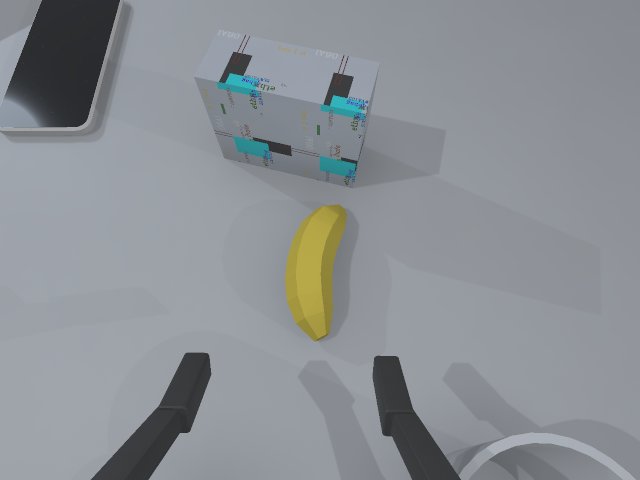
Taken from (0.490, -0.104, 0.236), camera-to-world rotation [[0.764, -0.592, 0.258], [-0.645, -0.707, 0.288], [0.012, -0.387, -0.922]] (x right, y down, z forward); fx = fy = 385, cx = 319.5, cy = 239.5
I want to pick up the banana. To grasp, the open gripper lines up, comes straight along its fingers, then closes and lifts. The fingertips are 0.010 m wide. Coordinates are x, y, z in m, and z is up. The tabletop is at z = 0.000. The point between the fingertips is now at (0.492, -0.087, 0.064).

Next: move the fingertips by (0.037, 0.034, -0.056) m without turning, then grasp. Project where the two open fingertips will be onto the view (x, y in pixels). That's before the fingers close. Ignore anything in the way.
(252, 287) and (366, 289)

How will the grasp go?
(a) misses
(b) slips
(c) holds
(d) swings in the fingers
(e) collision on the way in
c

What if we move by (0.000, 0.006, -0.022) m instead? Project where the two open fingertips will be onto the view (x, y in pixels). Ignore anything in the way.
(215, 358) and (357, 360)

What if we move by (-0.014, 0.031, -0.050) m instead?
(180, 345) and (304, 347)
